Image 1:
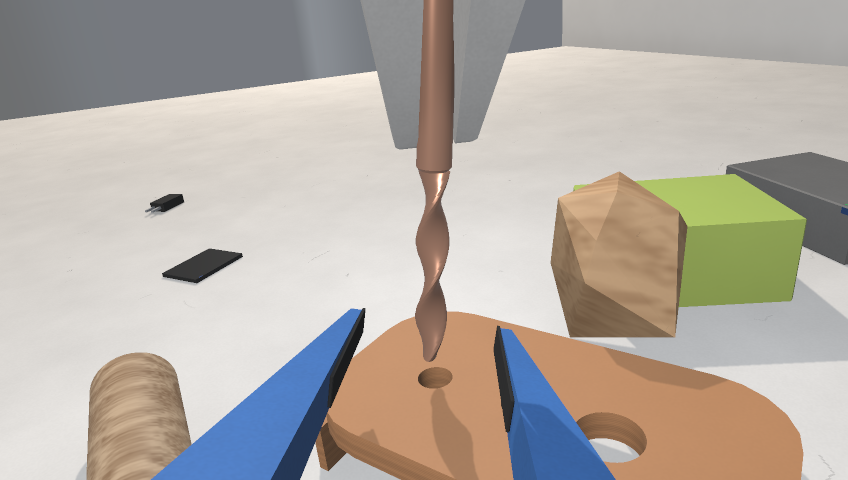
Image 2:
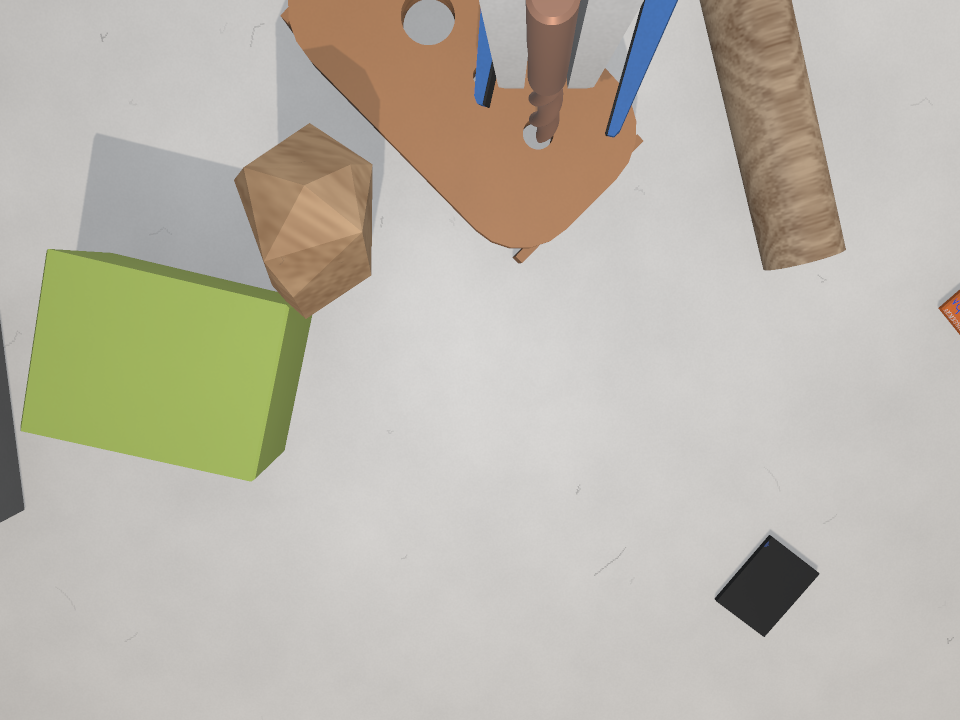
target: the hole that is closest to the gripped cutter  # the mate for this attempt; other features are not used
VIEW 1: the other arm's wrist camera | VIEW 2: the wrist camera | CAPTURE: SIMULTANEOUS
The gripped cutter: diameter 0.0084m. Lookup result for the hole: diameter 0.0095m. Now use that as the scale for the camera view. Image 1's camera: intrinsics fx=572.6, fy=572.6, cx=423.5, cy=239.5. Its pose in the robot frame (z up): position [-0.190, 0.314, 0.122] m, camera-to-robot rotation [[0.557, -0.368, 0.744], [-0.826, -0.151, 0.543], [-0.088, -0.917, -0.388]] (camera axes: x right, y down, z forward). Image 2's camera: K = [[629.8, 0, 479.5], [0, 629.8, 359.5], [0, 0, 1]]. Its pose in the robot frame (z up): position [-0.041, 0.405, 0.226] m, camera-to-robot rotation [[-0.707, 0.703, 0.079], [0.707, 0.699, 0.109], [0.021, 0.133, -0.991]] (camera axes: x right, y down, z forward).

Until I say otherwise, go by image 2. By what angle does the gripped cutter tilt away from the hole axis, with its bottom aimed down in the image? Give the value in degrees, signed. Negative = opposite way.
0
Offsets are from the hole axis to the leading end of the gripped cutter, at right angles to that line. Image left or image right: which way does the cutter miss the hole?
Image right
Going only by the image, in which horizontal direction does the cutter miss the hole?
Rightward
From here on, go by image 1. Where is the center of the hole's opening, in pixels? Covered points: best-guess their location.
(435, 377)
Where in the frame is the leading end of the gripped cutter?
(430, 353)
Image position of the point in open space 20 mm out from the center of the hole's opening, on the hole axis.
(428, 313)
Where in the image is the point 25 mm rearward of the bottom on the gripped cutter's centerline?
(431, 267)
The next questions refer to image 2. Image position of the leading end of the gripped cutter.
(543, 128)
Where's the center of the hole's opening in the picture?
(538, 133)
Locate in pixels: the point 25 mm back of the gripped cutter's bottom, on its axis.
(545, 106)
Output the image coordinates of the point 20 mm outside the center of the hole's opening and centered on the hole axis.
(546, 117)
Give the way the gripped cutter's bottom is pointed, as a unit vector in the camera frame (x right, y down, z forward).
[0.08, -0.14, 0.99]
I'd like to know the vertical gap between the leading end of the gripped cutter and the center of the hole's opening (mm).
7.7
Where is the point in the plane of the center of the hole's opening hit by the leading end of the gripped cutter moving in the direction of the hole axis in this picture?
(540, 134)
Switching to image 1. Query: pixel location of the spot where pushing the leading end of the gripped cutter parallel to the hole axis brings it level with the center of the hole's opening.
(432, 377)
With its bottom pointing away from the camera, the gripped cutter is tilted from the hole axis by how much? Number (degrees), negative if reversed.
-1
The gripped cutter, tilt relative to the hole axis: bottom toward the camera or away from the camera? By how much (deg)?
1° toward
